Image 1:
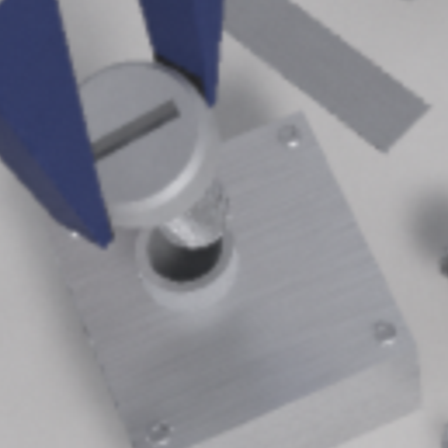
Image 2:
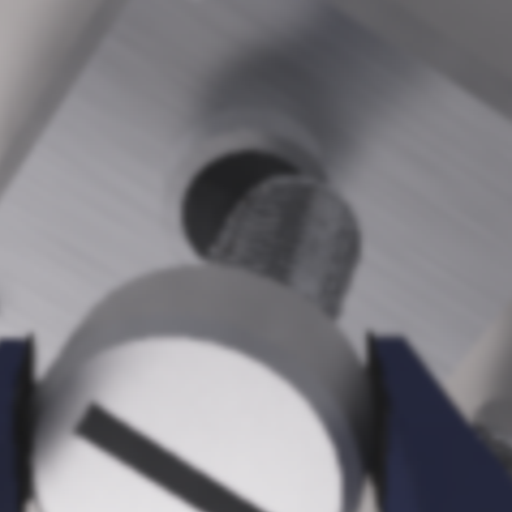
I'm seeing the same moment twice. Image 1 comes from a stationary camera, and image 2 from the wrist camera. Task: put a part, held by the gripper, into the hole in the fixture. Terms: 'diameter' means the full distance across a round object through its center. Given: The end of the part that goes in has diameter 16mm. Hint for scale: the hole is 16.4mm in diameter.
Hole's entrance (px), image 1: (184, 247)
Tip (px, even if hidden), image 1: (196, 212)
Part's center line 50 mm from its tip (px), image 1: (139, 146)
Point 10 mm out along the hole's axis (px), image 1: (179, 226)
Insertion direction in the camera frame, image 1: [0.00, 0.56, 0.83]
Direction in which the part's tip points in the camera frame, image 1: [0.09, 0.38, 0.92]
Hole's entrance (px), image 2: (248, 214)
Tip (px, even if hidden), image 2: (296, 236)
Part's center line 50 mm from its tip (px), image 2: (205, 433)
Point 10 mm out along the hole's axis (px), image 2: (250, 243)
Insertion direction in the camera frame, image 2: [0.02, -0.43, 0.90]
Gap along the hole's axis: 7.2 mm
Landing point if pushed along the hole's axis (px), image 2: (293, 215)
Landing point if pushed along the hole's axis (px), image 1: (199, 227)
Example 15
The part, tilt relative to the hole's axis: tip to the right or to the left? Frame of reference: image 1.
Right
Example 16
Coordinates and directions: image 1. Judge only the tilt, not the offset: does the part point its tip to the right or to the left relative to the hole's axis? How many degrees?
Right, 9 degrees
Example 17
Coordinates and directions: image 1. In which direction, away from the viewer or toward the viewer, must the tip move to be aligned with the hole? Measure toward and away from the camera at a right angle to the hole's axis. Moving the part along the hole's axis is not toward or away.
Toward
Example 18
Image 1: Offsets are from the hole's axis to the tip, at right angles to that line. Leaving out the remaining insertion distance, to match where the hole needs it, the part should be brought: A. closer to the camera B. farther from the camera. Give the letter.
A
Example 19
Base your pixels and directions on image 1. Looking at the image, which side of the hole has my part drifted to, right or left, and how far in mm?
Right, 4.2 mm
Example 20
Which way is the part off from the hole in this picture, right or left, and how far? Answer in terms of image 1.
Right, 4.2 mm
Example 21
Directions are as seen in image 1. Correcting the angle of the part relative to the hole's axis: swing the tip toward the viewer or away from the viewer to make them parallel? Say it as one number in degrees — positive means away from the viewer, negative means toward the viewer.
-9
